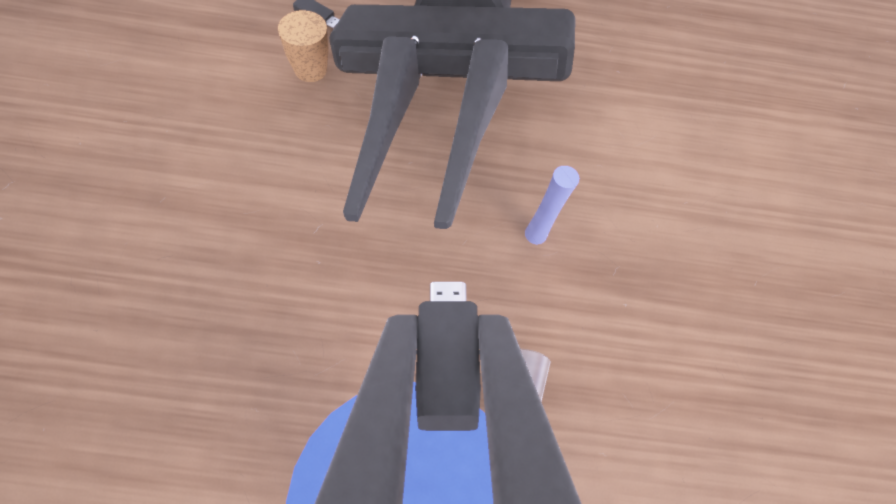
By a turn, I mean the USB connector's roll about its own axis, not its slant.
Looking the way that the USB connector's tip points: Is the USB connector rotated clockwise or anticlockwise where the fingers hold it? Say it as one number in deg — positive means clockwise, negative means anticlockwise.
0
